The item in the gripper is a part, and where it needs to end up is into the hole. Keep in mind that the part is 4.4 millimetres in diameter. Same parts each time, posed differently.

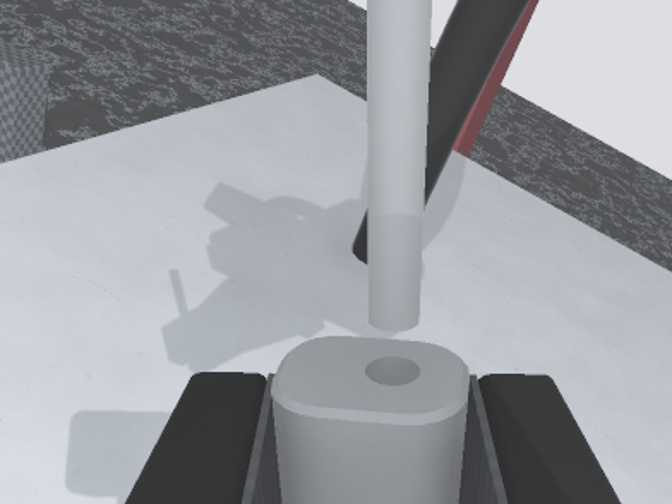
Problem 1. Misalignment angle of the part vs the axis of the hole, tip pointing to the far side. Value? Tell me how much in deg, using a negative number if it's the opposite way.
0
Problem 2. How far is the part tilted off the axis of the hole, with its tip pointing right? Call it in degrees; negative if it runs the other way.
0
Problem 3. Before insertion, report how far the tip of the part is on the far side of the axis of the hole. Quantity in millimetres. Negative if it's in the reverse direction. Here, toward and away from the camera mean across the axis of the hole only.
0.0
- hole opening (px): (392, 370)

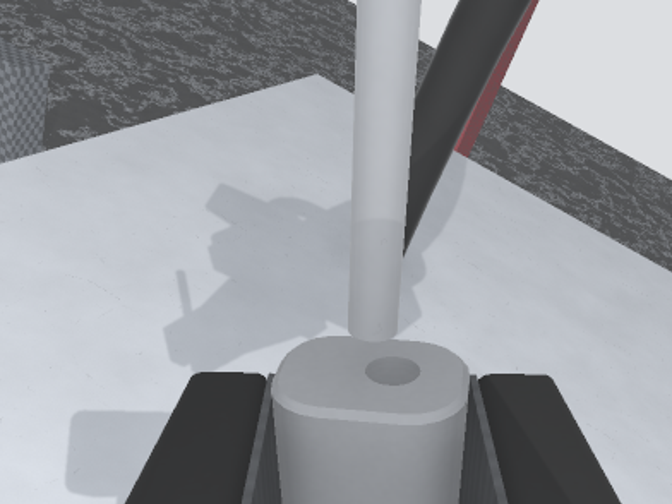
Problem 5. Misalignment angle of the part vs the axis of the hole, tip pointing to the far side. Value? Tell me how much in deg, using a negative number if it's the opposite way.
-1
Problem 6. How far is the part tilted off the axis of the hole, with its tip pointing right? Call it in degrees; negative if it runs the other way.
-3
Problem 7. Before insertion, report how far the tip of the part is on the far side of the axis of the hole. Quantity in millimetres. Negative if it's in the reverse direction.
1.0
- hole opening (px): (392, 370)

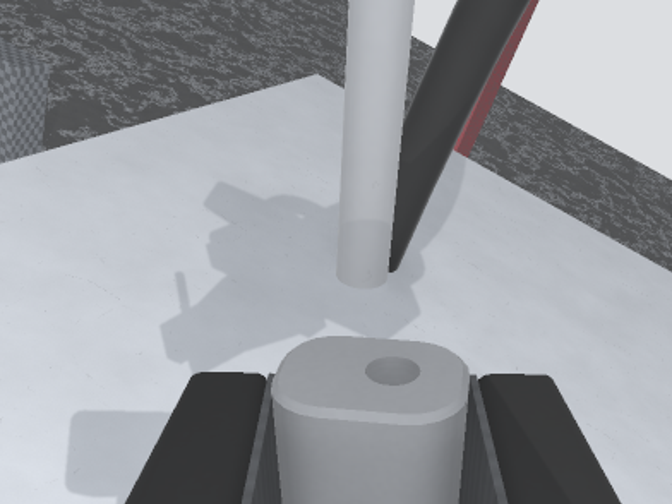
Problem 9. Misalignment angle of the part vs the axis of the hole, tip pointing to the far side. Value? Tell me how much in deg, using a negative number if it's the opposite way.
5
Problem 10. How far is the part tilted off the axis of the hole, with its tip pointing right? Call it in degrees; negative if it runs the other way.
-4
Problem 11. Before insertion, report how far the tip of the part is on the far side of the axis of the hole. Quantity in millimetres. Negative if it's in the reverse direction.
1.7
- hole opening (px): (392, 370)

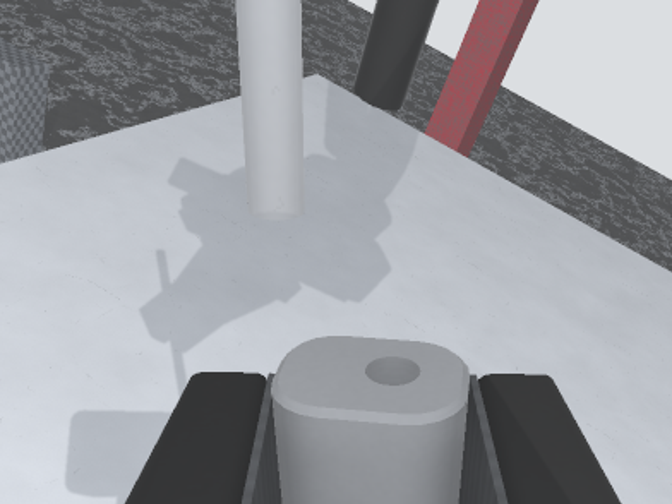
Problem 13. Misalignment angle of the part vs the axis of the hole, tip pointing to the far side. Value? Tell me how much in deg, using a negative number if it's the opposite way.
-3
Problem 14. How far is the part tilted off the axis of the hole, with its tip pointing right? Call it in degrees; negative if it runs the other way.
-2
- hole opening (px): (392, 370)

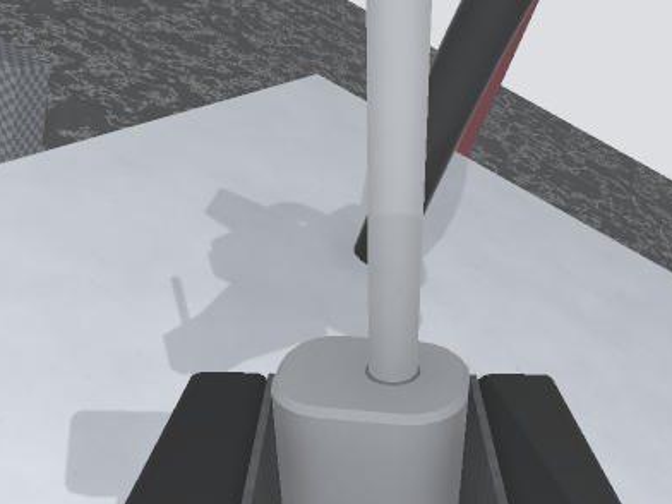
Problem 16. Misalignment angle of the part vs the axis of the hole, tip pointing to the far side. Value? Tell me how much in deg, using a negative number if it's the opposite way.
0
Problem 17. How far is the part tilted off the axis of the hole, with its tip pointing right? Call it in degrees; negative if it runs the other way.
0
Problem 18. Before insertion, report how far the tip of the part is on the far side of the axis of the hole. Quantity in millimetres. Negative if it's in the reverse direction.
0.0
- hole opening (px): (392, 370)

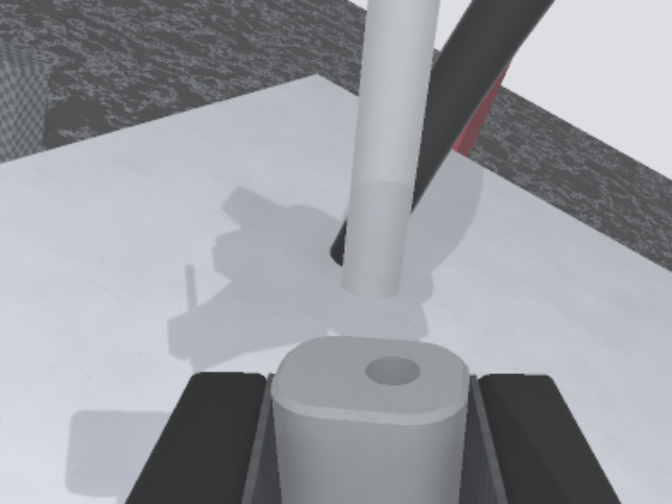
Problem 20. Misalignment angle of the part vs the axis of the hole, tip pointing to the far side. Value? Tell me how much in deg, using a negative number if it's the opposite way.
-3
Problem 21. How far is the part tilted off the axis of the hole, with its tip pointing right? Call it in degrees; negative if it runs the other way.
-7
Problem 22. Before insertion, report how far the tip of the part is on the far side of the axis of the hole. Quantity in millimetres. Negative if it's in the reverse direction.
-6.6
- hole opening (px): (392, 370)

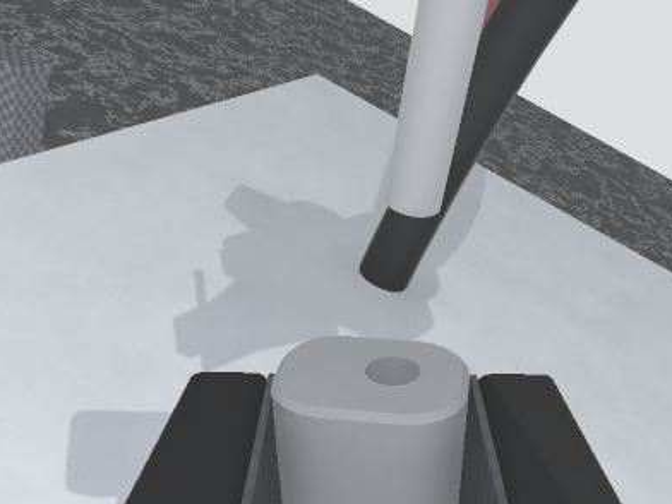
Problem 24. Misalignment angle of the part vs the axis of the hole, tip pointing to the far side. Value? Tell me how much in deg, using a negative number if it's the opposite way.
6
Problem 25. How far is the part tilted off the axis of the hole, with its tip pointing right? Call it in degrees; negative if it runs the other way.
-9
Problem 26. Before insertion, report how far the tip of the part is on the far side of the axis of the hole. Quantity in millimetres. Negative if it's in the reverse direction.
-0.7
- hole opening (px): (392, 370)

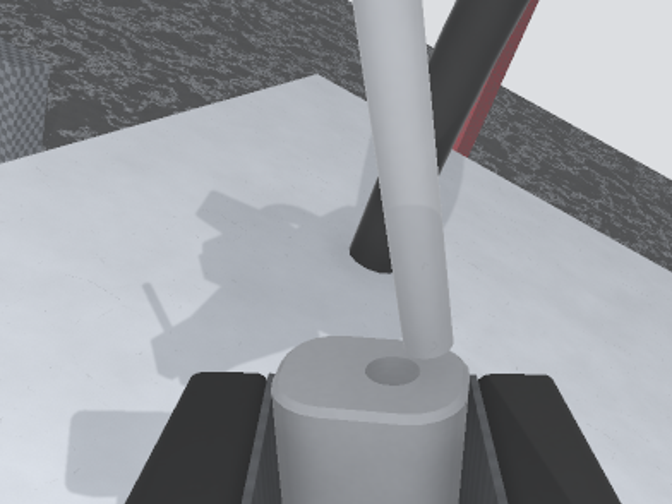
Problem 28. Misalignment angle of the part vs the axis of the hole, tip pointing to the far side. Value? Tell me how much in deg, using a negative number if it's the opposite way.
7
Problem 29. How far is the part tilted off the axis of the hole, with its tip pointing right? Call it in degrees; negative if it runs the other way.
8
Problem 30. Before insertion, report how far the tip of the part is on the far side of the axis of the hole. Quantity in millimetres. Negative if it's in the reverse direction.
-0.1
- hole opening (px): (392, 370)
